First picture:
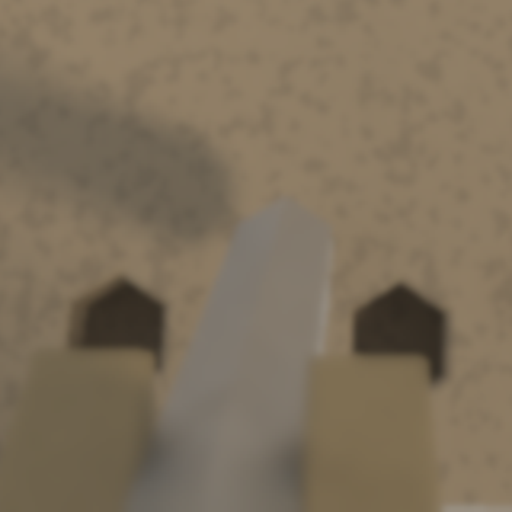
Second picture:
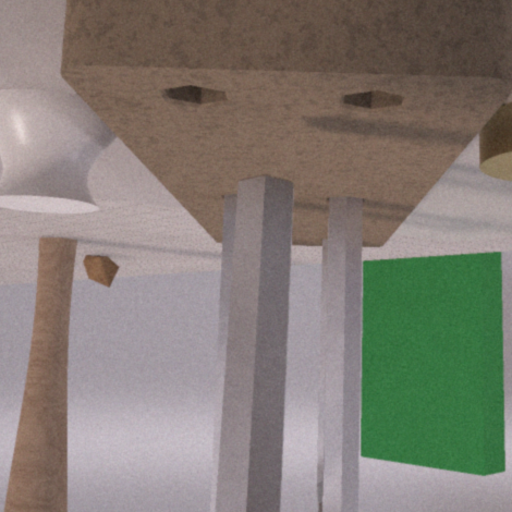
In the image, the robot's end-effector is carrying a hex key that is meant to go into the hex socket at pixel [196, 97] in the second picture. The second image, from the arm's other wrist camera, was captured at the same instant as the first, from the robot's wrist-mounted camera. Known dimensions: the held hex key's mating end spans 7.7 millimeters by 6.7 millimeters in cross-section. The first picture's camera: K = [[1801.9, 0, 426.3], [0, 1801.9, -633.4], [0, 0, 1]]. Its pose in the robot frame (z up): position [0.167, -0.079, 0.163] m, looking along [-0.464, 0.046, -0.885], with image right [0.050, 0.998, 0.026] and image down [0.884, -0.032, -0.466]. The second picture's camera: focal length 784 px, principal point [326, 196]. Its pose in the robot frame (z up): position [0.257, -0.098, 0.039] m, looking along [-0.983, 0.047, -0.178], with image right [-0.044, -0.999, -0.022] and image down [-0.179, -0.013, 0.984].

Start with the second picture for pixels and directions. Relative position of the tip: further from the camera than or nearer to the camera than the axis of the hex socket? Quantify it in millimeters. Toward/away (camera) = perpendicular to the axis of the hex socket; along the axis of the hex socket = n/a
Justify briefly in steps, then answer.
Tip at [266, 184], hex socket at [196, 97]
Gap along the axis ≈ 9.2 mm
Pushed straight in, it lands at [269, 112]
Its miss has a component of 10.9 px further from the camera
Scale that way ≈ 2.36 px/mm
Offset = 10.9 / 2.36 = 4.6 mm
Answer: Further, 4.6 mm
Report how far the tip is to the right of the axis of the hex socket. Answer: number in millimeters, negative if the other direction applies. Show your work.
Tip at [266, 184], hex socket at [196, 97]
Gap along the axis ≈ 9.2 mm
Pushed straight in, it lands at [269, 112]
Its miss has a component of 74.0 px to the right
Scale that way ≈ 8.27 px/mm
Offset = 74.0 / 8.27 = 8.9 mm
Answer: +8.9
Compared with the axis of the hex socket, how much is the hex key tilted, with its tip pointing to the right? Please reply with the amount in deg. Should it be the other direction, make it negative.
+2
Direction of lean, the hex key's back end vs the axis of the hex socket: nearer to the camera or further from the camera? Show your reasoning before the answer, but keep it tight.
If it were straight, the hex key would be seen about 79° from end-on
It's seen about 67° from end-on
Its back end leans 79 - 67 = 12° nearer to the camera, so its tip points further from the camera
Answer: Nearer
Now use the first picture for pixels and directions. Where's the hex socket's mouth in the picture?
[399, 342]
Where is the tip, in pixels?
[284, 253]
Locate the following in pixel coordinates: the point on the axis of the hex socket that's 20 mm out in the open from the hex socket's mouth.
[402, 346]
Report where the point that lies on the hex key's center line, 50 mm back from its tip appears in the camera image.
[230, 473]
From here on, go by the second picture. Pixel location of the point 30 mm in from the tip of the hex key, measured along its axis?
[252, 438]
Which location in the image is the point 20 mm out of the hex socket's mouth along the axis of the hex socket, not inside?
[186, 266]
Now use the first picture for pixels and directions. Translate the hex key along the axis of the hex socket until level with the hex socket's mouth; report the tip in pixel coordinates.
[289, 257]
